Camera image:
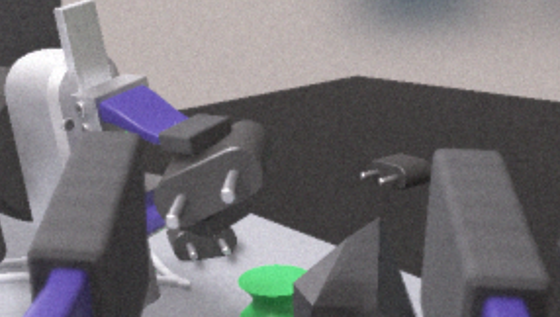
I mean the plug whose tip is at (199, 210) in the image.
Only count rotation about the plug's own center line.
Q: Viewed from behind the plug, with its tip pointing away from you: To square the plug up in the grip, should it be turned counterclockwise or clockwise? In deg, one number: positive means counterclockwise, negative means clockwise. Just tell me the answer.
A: +15
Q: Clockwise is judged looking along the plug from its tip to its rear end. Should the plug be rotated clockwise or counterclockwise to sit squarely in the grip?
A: Clockwise
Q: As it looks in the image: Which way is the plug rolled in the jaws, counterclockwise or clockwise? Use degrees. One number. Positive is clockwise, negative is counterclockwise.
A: -15
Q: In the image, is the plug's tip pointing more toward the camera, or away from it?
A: Toward
